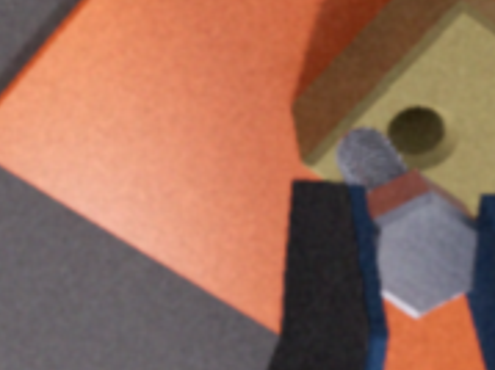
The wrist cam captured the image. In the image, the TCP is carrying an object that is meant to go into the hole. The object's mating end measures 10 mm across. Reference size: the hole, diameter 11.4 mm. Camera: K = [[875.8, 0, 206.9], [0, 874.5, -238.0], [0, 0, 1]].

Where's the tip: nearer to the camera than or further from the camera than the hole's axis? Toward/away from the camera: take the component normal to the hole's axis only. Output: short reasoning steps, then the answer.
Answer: Tip at (362, 152), hole at (418, 137)
Gap along the axis ≈ 13.1 mm
Pushed straight in, it lands at (348, 103)
Its miss has a component of 53.4 px nearer to the camera
Scale that way ≈ 4.44 px/mm
Offset = 53.4 / 4.44 = 12.0 mm
Answer: nearer

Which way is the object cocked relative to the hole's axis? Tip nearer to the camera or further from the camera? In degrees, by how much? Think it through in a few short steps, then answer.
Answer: Tip at (362, 152)
30 mm back along its center line: (423, 254)
If it were straight, that would be at (405, 303)
The difference has a component of 35.7 px nearer to the camera
At about 5.66 px/mm, that's 35.7 / 5.66 = 6.3 mm
Its back end leans asin(6.3 / 30) = 12° that way, so its tip points further from the camera
Answer: further, 12 degrees

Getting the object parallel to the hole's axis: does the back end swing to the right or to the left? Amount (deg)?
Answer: left, 9 degrees

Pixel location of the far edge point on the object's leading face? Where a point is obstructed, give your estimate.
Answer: (371, 177)

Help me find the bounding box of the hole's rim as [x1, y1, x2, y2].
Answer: [389, 112, 448, 162]

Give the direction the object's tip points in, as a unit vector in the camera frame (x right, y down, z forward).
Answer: [-0.11, -0.03, 0.99]

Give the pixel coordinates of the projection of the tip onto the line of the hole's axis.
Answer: (438, 188)

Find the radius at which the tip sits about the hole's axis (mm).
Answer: 16.0 mm
